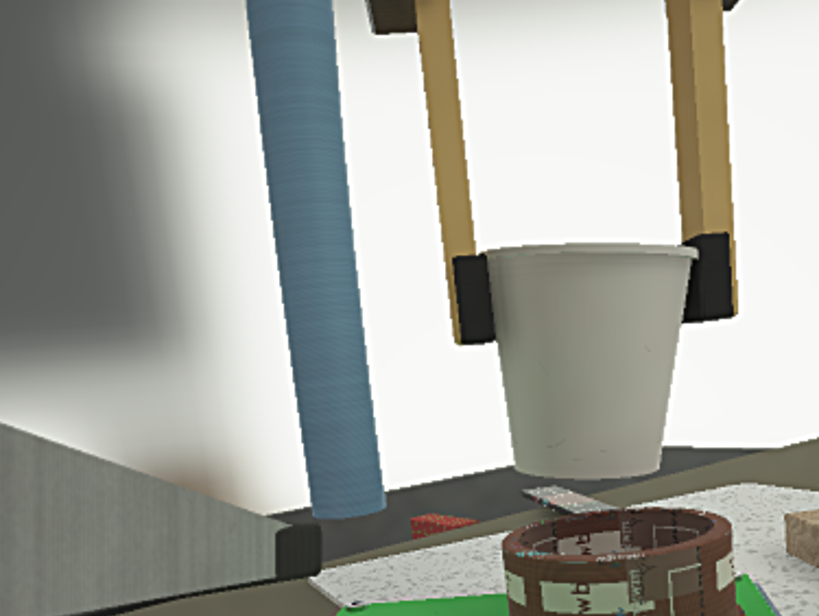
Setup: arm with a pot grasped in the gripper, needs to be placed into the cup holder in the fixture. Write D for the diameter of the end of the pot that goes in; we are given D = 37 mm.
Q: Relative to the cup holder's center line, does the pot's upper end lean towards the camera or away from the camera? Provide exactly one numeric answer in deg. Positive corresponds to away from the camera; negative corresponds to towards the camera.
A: -1
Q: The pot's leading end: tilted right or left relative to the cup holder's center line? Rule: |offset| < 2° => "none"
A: Left
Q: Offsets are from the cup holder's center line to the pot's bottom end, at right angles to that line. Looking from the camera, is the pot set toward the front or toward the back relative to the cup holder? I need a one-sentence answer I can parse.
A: It is set toward the back.
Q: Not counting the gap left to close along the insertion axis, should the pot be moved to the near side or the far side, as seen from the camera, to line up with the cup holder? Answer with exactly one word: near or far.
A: near
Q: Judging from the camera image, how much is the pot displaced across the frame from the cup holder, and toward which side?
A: 5.5 mm toward the left
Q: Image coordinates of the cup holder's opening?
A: (614, 530)
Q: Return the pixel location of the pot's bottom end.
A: (586, 466)
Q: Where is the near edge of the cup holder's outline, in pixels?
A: (618, 553)
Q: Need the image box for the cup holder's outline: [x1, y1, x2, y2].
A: [517, 510, 713, 554]
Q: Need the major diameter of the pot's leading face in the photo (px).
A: 144 px
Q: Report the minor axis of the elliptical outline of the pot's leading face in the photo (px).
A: 23 px
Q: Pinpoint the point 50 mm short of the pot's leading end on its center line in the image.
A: (587, 264)
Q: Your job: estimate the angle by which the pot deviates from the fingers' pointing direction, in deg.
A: 5°
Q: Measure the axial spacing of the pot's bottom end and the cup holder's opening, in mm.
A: 12.7 mm
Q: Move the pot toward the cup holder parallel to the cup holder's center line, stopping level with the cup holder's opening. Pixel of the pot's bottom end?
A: (590, 515)
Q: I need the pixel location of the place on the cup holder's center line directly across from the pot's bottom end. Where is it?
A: (610, 476)
